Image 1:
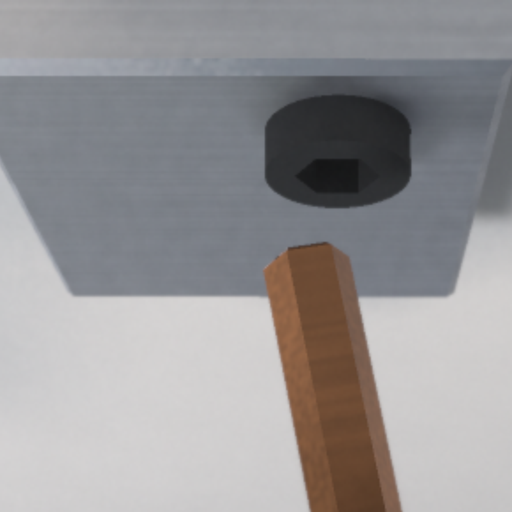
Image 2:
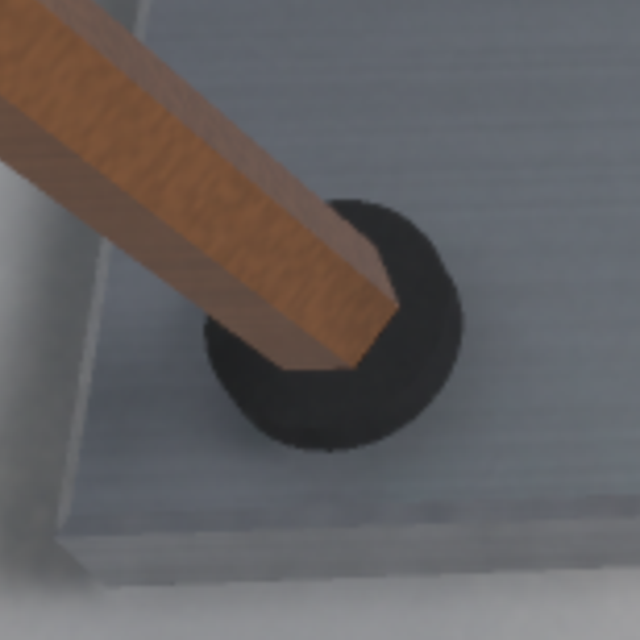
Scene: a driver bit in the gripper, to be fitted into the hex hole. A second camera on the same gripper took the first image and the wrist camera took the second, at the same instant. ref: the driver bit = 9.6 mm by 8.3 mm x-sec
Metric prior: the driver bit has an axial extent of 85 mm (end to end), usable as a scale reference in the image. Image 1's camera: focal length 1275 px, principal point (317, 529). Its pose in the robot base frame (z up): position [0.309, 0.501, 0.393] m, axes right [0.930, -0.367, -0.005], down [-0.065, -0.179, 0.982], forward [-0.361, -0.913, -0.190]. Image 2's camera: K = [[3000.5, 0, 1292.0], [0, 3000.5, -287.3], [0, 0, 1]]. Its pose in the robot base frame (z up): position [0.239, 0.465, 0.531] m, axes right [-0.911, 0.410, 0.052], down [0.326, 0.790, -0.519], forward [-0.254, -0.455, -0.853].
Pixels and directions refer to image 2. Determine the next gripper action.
Swing the driver bit's tail end 11 deg right, pivoting on its leading end. Turn it 4 deg counterclockwise, as seen from its tail end. Shift the driver bit 3.8 mm left and 4.2 mm up in the image. Then guide it straight in.
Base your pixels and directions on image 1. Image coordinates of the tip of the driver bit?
(305, 258)
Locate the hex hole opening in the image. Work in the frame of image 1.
(337, 176)
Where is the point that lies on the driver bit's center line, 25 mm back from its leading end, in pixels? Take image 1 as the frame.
(349, 477)
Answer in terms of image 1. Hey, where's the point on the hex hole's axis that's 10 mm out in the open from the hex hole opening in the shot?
(337, 258)
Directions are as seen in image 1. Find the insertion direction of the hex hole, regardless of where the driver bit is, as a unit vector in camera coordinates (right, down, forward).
[0.01, -0.98, 0.19]
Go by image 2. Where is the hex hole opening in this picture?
(326, 311)
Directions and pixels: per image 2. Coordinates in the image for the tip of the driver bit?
(333, 310)
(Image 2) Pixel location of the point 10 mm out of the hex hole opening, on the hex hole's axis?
(294, 259)
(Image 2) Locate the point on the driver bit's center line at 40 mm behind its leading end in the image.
(33, 69)
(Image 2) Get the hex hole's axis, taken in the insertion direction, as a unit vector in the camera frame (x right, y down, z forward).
[-0.05, 0.52, 0.85]
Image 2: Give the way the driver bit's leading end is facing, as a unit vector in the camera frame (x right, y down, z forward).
[0.14, 0.50, 0.85]
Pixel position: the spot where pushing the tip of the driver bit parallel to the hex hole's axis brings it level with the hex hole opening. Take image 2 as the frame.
(371, 370)
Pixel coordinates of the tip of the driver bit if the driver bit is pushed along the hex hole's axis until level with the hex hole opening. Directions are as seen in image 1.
(306, 157)
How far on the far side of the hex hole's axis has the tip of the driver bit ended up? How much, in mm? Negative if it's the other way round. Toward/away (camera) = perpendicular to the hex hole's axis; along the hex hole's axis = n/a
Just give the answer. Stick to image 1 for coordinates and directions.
-4.4
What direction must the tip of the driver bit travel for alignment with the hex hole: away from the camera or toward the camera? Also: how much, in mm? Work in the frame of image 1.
away, 4.4 mm
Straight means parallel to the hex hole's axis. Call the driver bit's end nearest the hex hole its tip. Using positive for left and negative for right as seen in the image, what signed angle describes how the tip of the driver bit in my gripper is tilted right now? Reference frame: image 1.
11°
